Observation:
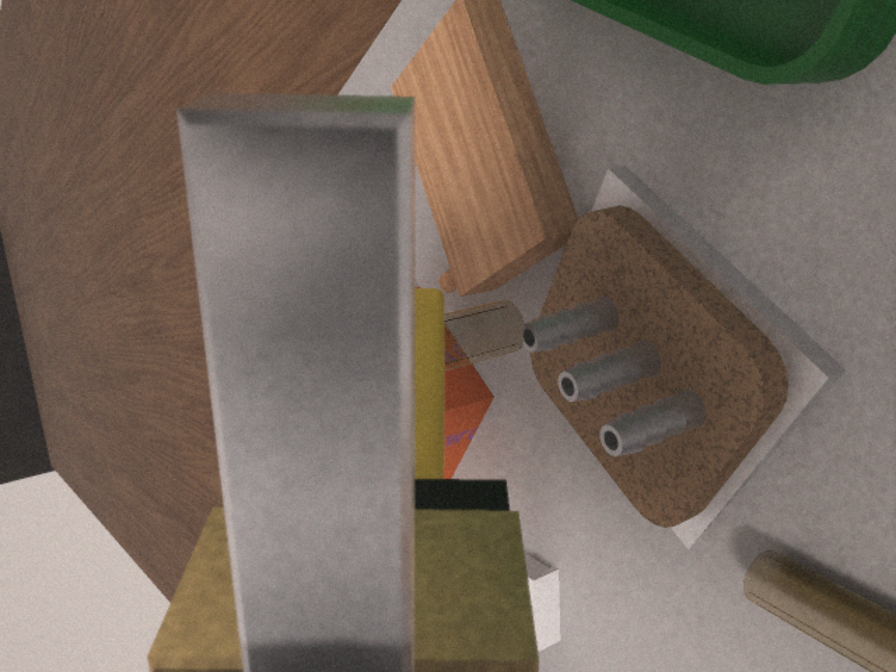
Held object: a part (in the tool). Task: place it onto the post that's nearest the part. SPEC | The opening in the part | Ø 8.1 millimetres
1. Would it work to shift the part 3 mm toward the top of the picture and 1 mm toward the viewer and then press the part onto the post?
Not yet. That move goes the wrong way. Swing the part's tail end 2° away from the viewer, pivoting on its leading end. Shift the part 3 mm toward the bottom of the picture and 1 mm toward the viewer. Then slide it straight on.
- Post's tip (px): [528, 337]
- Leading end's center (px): [509, 325]
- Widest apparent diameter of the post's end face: 30 px
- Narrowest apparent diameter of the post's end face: 16 px
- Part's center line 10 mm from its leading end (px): [468, 336]
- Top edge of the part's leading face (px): [502, 300]
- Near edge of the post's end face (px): [536, 335]
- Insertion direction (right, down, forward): [0.85, -0.24, 0.47]
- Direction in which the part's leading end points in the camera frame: [0.84, -0.21, 0.50]
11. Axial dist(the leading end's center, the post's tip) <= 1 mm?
No
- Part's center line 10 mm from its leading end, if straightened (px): [467, 337]
